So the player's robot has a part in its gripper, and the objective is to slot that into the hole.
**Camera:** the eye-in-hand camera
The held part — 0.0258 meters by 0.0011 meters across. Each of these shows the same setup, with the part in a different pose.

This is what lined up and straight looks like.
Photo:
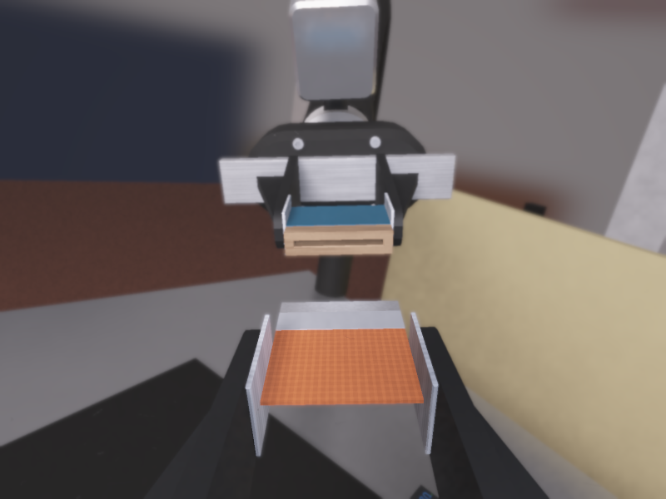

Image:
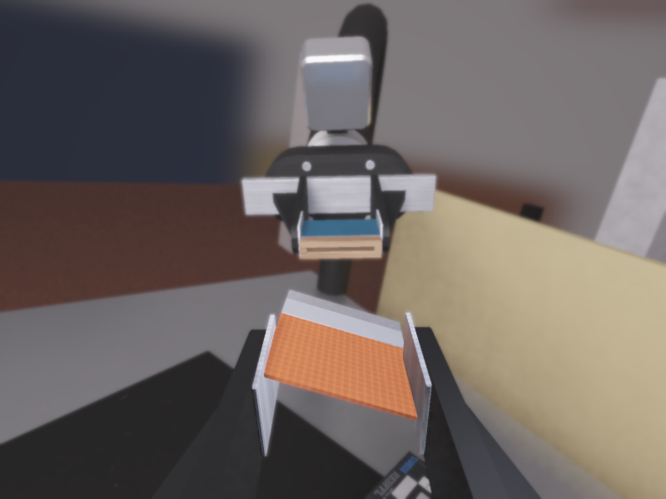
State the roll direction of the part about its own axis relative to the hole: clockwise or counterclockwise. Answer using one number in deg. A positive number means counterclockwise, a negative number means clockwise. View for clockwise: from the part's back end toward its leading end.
-18
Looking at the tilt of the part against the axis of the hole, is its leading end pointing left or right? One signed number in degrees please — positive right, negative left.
3
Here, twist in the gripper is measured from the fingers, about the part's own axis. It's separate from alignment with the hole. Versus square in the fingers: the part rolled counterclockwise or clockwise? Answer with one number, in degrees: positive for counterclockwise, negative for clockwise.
-18
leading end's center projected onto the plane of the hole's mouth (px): [340, 209]

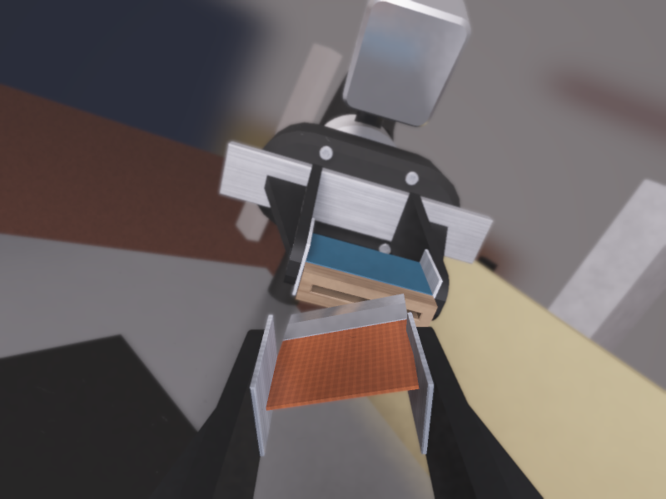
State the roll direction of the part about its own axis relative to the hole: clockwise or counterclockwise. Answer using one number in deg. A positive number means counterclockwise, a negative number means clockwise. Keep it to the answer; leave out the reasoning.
31
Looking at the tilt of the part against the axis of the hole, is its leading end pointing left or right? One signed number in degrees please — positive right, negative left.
4
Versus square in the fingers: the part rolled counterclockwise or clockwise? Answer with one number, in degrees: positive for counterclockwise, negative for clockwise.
13
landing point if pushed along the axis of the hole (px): [346, 298]

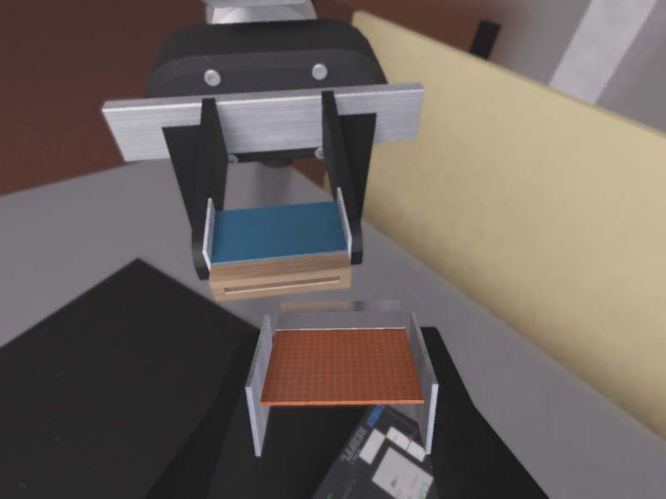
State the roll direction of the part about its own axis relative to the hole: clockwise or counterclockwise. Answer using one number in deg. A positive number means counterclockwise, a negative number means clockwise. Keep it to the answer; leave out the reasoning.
0
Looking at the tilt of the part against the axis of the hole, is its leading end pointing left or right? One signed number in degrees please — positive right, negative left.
7
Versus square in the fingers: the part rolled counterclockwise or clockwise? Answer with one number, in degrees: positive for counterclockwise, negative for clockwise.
0
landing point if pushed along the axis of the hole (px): [335, 278]

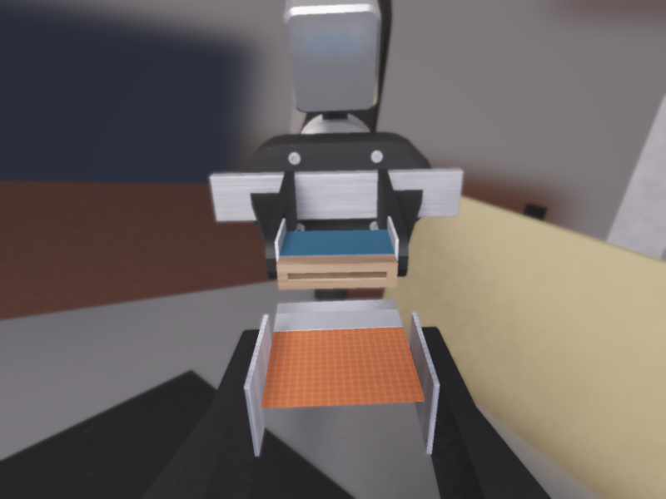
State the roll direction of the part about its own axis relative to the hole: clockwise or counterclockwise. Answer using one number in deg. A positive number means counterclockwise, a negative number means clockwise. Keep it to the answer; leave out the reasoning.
0
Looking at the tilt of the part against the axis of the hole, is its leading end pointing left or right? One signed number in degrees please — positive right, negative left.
-2
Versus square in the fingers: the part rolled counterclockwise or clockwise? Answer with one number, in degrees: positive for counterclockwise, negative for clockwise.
0
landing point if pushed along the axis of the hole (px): [336, 264]

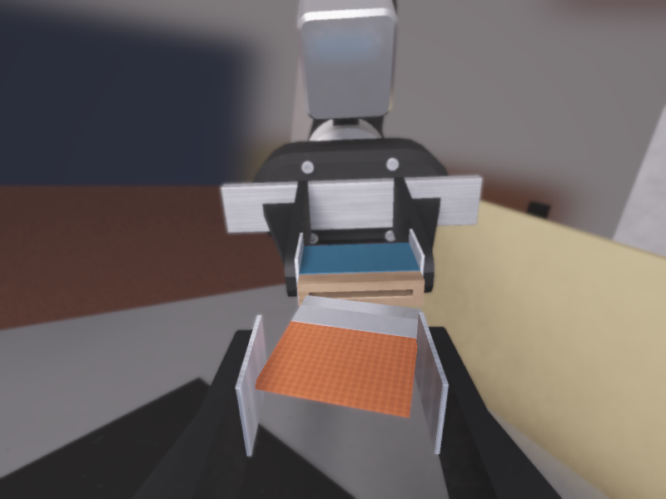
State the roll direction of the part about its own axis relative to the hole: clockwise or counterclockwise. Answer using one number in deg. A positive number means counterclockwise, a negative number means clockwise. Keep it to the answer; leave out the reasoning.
-1
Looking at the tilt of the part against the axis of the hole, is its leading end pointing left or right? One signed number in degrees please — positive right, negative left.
14
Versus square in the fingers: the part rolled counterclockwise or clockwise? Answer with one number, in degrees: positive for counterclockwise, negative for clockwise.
0
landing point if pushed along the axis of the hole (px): [359, 276]

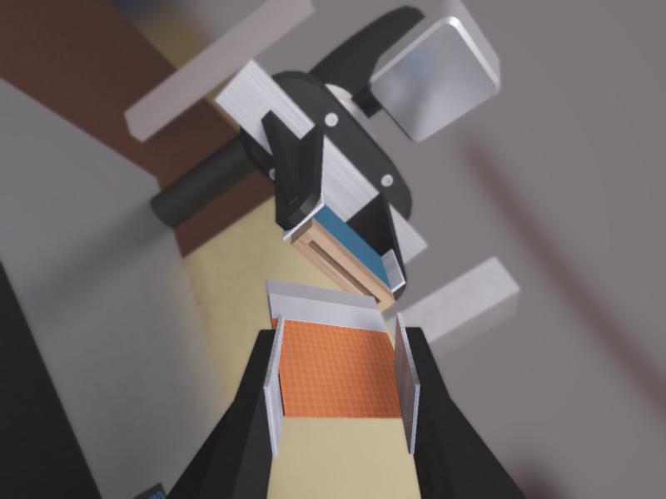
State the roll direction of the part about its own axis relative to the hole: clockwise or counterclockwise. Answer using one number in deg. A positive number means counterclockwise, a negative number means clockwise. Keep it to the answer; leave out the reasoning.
23
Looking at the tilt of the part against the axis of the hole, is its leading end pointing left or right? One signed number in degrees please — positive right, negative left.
-8
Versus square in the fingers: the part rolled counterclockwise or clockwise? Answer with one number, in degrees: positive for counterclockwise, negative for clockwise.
-27
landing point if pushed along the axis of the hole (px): [320, 254]

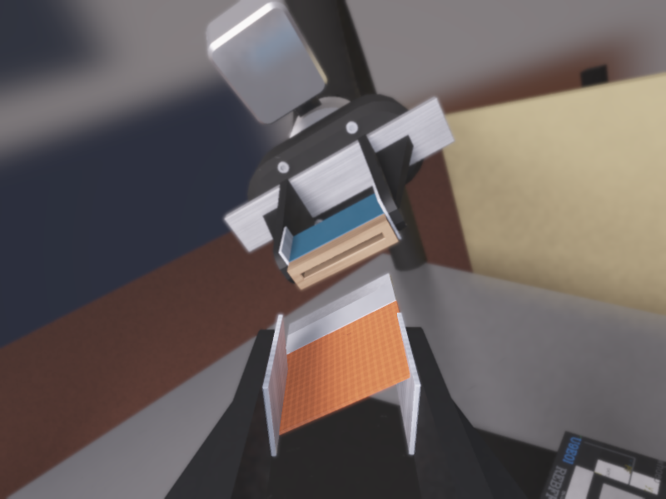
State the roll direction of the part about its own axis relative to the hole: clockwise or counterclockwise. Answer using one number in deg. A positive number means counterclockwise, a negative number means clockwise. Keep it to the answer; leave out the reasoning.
2
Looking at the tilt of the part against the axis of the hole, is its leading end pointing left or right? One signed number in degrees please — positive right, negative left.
1
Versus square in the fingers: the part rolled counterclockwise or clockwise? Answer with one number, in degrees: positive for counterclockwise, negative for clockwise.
30
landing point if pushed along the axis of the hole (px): [335, 246]
